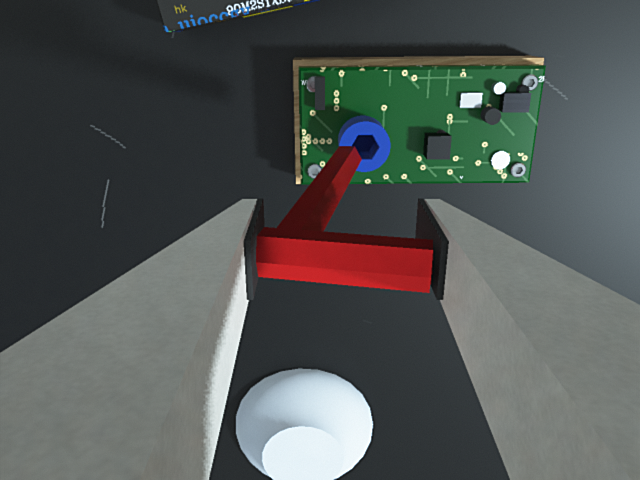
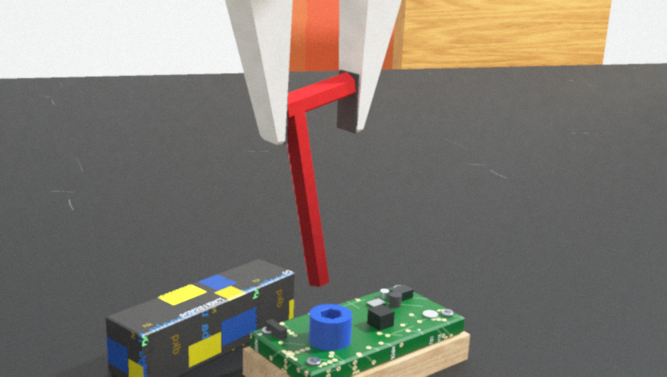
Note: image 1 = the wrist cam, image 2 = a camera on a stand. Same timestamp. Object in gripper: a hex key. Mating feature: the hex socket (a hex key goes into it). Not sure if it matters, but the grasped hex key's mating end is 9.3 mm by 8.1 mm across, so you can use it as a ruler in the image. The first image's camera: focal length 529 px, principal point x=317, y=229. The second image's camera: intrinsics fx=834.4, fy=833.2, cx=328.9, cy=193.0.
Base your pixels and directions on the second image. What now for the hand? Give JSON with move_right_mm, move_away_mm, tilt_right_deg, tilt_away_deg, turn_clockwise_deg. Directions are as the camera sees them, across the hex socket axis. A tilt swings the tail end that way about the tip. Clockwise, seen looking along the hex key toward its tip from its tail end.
{"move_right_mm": 5.3, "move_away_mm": 4.3, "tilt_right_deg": 9, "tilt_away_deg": 7, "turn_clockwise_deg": 0}
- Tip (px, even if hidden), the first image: x=347, y=158
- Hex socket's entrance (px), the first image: x=364, y=147
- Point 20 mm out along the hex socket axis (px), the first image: x=370, y=161
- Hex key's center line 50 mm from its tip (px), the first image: x=314, y=210
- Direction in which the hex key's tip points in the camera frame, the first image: [0.20, -0.36, 0.91]
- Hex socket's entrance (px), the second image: x=330, y=313
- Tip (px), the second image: x=318, y=282
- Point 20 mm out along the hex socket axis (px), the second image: x=332, y=268
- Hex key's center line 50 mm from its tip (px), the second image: x=301, y=167
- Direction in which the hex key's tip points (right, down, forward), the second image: [0.12, 0.90, 0.42]
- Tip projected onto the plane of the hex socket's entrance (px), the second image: x=317, y=317
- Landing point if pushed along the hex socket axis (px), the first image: x=344, y=147

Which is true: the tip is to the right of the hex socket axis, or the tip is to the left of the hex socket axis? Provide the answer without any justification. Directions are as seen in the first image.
Left
